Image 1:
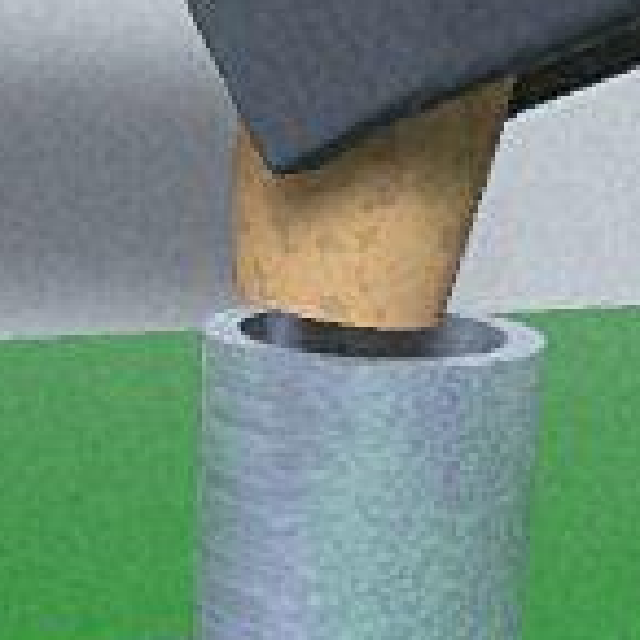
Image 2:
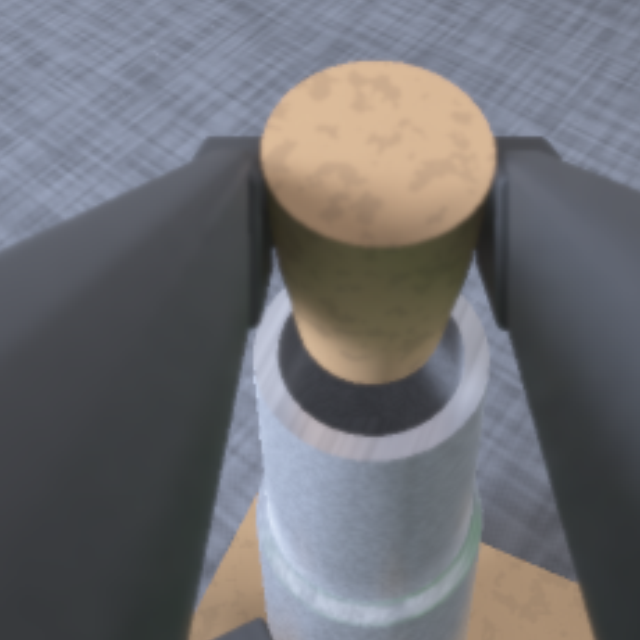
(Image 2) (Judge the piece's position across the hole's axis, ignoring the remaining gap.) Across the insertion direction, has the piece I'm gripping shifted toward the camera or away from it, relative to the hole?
It has shifted away from the camera.
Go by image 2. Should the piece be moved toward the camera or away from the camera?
toward the camera
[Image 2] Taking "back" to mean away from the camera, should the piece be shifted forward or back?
forward
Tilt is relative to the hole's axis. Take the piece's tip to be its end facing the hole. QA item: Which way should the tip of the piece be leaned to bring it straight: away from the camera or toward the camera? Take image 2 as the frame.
The tip should be leaned 7° toward the camera.
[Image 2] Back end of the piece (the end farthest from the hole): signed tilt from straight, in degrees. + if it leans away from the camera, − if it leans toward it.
-7°
